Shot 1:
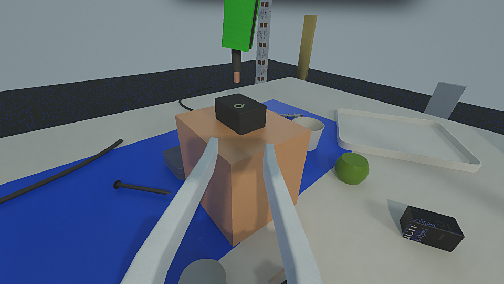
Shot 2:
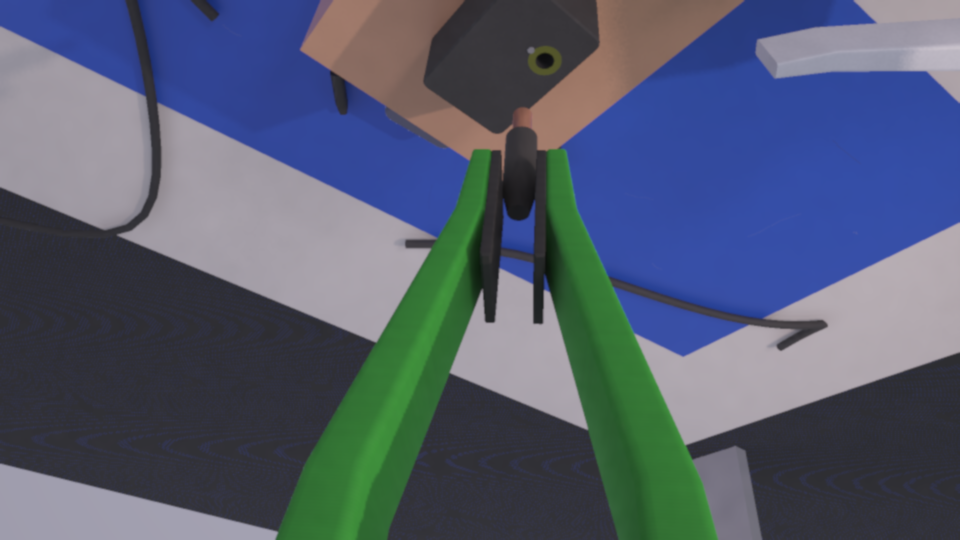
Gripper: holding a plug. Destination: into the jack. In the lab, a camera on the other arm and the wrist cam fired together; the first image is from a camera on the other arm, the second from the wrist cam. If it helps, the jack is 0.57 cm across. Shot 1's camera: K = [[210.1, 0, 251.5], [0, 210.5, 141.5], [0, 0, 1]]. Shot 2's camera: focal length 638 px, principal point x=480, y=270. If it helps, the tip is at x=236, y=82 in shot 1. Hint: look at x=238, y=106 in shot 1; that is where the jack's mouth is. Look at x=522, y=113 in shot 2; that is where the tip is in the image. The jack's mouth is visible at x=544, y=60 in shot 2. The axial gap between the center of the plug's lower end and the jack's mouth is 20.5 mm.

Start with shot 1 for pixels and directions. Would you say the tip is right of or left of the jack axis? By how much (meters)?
0.002 m left
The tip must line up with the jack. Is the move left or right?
right
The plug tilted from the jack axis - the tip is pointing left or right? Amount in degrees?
0°
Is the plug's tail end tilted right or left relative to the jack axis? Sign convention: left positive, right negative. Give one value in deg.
0
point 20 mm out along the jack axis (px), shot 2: x=544, y=102
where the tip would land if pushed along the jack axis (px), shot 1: x=236, y=103
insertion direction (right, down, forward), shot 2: [0.07, -0.79, 0.61]
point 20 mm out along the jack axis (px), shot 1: x=238, y=85
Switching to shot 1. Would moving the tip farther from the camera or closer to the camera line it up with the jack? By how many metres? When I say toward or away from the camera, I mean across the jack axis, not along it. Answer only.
0.007 m closer
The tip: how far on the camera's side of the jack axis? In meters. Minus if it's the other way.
-0.007
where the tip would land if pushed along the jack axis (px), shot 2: x=524, y=70
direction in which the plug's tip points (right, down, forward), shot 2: [0.07, -0.79, 0.61]
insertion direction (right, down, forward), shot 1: [-0.03, 0.86, 0.51]
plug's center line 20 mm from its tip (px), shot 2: x=520, y=161
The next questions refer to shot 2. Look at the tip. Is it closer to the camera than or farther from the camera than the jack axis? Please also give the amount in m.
0.003 m farther
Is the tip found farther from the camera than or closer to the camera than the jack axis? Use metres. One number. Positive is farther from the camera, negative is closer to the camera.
0.003
